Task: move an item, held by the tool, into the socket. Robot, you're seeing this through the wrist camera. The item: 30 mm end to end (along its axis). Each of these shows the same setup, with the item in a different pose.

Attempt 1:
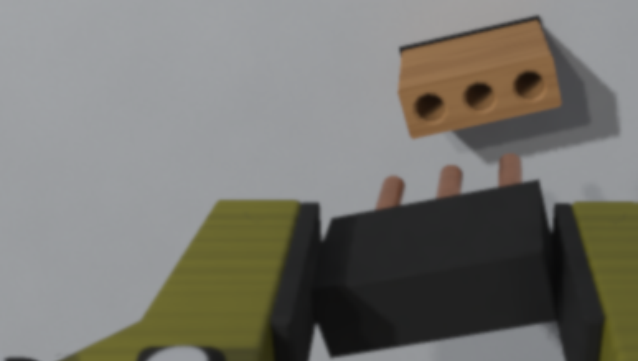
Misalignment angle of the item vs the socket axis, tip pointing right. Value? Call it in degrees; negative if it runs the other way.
+5

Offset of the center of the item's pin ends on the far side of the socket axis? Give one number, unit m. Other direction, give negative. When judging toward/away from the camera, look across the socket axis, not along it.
+0.0013

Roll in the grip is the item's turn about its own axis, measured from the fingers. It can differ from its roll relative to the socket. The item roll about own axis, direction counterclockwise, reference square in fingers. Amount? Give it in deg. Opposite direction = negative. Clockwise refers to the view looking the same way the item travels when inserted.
+15
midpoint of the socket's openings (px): (480, 97)
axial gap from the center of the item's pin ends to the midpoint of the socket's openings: 0.0243 m

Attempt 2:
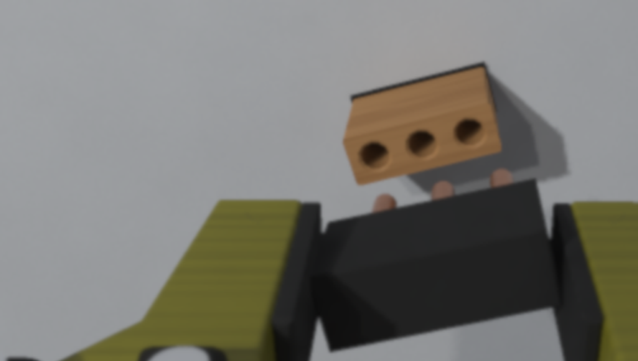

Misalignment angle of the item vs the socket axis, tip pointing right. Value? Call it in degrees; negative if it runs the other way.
+2

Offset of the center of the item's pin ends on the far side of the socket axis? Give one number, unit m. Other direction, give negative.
-0.0041

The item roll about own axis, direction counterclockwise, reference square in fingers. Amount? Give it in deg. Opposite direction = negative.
+14
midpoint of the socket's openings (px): (422, 145)
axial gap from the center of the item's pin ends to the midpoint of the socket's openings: 0.0265 m

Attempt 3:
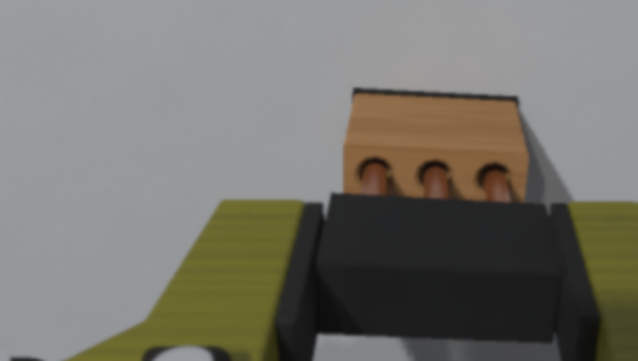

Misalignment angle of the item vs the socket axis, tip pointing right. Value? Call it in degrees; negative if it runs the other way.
0

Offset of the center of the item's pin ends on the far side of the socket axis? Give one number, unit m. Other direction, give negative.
-0.0005

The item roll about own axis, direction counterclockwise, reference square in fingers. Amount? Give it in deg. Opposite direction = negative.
-3
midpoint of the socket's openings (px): (435, 177)
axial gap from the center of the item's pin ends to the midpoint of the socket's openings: 0.0011 m
